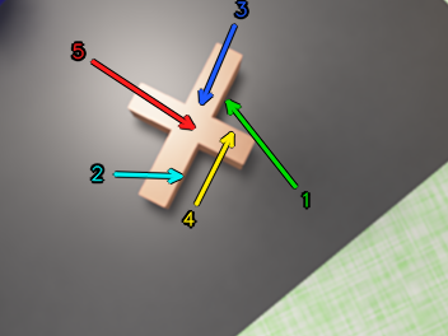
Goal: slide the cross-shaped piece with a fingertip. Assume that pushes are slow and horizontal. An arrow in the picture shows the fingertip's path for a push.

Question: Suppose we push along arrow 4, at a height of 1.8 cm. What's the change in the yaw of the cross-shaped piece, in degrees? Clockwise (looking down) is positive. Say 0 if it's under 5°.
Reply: -25
